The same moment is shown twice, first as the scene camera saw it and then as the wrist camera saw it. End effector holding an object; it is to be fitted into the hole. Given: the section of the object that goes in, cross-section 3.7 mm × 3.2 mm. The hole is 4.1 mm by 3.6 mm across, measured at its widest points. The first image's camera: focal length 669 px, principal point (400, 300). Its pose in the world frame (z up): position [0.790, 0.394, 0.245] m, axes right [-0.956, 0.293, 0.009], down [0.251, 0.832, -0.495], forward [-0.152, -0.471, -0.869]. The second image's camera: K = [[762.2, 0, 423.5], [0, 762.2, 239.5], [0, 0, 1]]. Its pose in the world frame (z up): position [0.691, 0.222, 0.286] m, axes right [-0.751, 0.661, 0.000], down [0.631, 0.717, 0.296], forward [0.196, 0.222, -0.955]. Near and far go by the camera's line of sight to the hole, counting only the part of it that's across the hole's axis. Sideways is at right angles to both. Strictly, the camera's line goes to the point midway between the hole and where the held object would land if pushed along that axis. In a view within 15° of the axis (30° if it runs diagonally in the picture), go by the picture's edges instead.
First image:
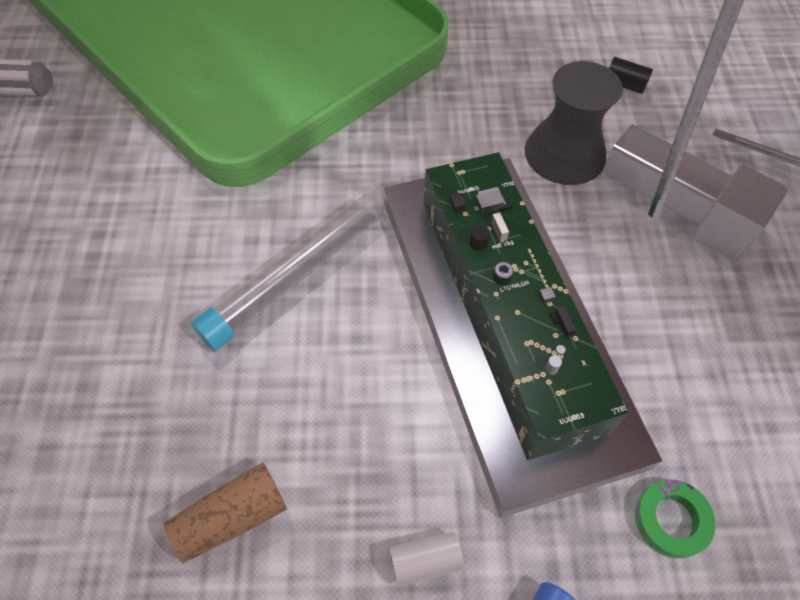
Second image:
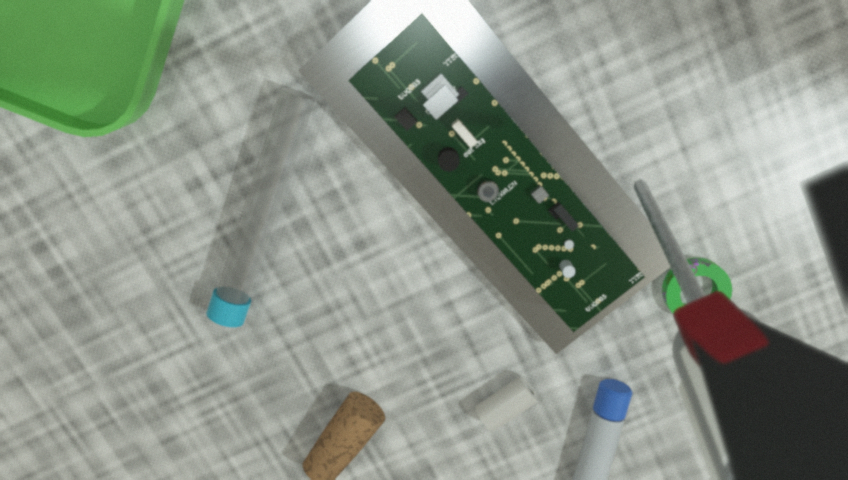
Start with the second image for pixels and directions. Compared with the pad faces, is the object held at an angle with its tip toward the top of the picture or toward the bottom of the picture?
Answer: up
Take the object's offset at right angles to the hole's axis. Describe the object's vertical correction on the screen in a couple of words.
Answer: Move it down
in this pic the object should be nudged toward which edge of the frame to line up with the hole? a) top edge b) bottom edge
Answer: b
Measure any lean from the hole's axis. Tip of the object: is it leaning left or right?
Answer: Right.
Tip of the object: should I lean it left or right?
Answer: Left.
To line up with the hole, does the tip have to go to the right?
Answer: no
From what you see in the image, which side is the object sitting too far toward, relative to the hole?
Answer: The right
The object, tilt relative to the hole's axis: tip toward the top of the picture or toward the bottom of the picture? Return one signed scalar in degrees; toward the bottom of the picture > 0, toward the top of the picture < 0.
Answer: -6
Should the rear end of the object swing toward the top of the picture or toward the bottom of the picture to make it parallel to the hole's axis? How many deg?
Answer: up, 6°
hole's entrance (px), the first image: (503, 269)
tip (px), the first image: (653, 214)
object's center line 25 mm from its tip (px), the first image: (673, 162)
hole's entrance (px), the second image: (488, 191)
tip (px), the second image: (639, 184)
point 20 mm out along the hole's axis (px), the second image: (493, 207)
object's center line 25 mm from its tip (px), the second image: (655, 217)
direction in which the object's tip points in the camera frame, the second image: [0.10, -0.39, 0.92]
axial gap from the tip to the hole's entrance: 40.3 mm
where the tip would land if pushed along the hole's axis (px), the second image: (606, 157)
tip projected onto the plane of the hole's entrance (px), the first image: (615, 282)
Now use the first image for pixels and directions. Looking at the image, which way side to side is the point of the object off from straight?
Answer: Right
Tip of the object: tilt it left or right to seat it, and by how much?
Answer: Left by 6°
